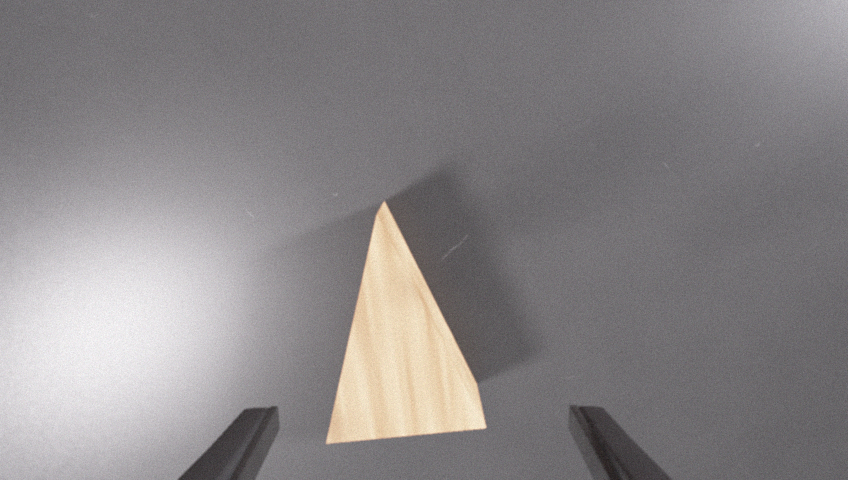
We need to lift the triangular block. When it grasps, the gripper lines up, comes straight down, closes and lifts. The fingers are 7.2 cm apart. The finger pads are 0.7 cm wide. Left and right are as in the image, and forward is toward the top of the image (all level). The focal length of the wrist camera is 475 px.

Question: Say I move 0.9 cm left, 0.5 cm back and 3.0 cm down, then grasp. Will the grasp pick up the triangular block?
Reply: No
